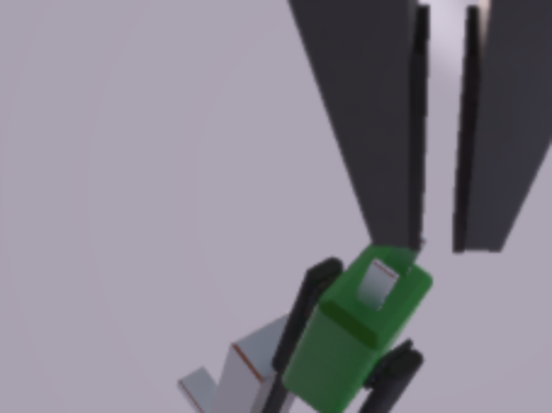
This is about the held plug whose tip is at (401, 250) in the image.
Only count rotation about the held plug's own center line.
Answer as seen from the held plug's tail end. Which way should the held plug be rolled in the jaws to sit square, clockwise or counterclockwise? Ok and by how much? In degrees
16° counterclockwise
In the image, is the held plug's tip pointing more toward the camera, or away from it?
toward
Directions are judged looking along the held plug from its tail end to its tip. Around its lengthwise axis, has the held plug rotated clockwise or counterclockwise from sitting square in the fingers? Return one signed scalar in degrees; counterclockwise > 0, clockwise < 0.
-16
